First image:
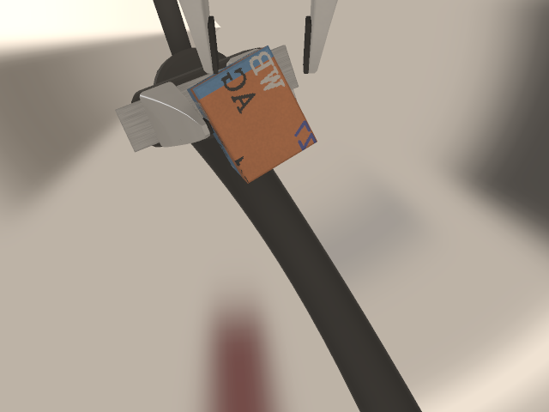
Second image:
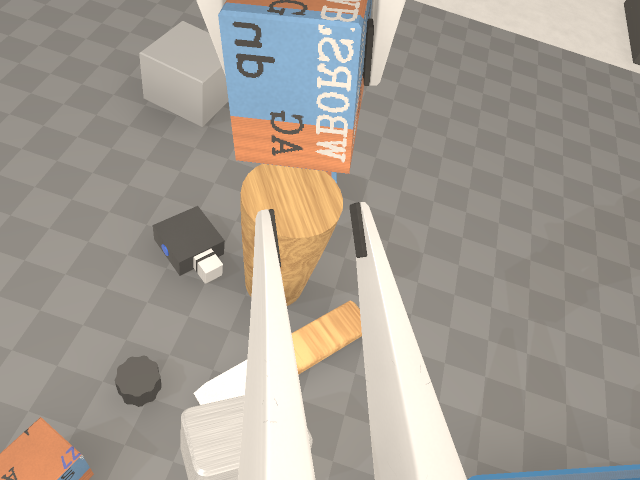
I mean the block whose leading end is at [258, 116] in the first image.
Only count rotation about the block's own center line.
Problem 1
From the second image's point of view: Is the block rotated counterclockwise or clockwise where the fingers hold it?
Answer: Clockwise
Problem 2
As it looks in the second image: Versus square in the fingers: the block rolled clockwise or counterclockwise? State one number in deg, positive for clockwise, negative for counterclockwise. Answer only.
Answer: 8.5
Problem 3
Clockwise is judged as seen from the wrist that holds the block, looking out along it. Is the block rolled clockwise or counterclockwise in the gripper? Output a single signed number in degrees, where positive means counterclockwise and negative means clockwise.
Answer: -8.5
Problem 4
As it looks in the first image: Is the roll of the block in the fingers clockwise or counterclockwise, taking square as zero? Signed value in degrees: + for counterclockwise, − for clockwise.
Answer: 8.5
